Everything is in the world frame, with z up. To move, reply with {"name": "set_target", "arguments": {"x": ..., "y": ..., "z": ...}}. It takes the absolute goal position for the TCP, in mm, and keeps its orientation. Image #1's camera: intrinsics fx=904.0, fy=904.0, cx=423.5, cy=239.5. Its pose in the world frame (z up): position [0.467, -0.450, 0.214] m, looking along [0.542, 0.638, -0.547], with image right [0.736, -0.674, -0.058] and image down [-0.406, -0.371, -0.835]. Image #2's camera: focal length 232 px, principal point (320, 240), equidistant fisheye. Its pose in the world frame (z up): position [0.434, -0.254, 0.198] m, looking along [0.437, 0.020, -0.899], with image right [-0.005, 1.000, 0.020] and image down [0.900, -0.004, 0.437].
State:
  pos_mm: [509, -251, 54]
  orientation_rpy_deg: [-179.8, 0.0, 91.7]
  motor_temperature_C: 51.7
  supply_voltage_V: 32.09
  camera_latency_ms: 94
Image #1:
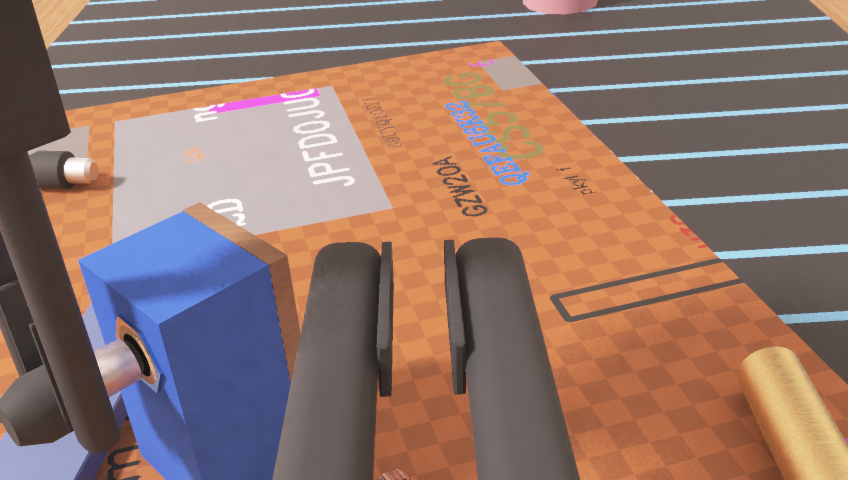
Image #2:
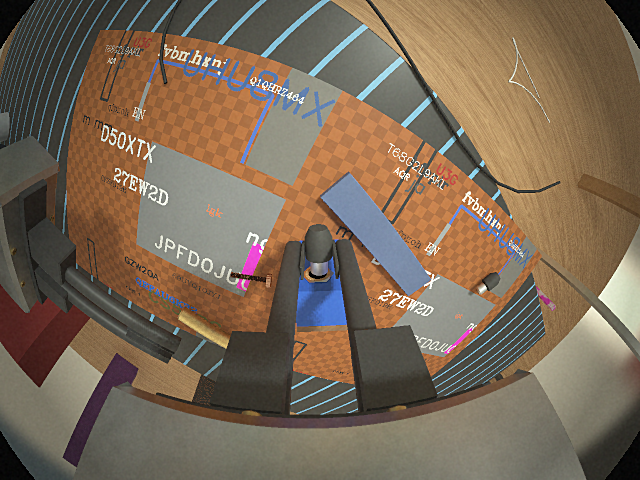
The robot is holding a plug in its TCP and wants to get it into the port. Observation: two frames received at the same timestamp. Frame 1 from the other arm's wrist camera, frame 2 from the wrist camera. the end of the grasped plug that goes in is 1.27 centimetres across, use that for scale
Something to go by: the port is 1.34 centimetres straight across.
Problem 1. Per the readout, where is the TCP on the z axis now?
54 mm
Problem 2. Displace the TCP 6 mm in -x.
{"name": "set_target", "arguments": {"x": 503, "y": -251, "z": 54}}
